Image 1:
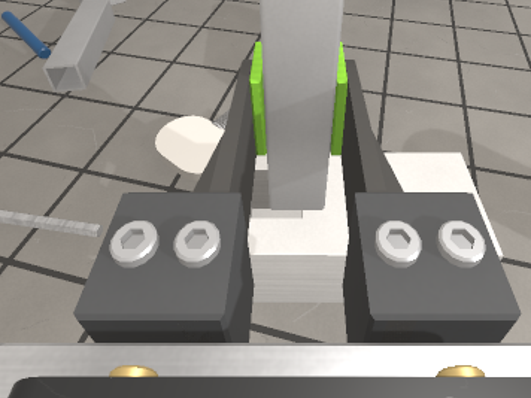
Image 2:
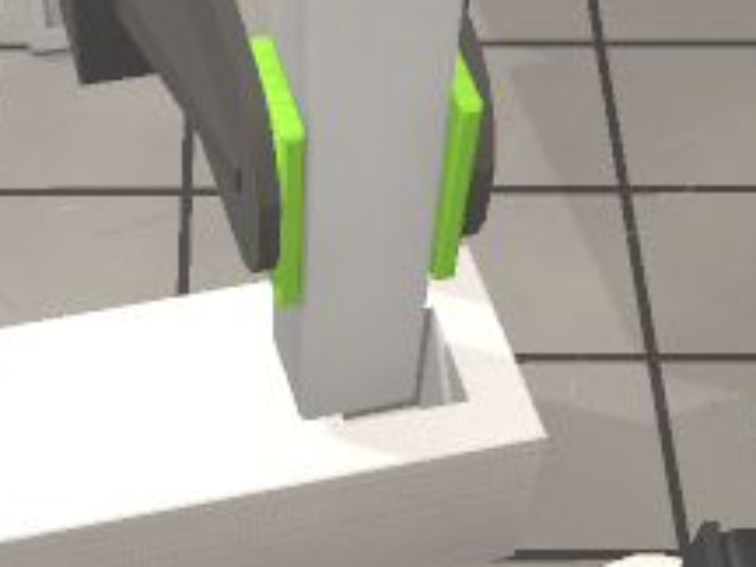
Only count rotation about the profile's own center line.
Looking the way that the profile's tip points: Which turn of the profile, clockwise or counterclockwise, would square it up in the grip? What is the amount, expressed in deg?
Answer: Clockwise, 1°
